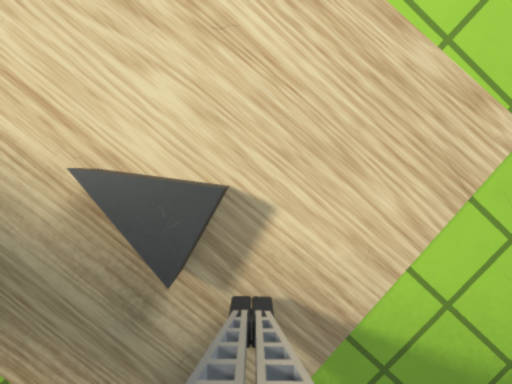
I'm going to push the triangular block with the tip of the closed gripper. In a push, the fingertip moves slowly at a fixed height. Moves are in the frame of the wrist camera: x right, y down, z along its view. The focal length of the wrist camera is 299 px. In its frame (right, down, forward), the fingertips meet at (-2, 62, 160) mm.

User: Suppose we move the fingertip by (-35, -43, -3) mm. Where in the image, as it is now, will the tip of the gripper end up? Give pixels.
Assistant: (185, 229)

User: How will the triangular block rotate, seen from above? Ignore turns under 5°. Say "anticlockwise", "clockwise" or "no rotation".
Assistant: no rotation

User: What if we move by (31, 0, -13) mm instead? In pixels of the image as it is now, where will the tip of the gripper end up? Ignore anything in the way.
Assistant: (314, 318)

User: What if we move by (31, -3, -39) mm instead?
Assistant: (327, 337)

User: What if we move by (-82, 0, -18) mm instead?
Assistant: (79, 322)

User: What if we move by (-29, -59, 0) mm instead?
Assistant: (196, 198)

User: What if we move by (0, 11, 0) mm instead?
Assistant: (251, 328)

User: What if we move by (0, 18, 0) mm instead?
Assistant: (251, 341)
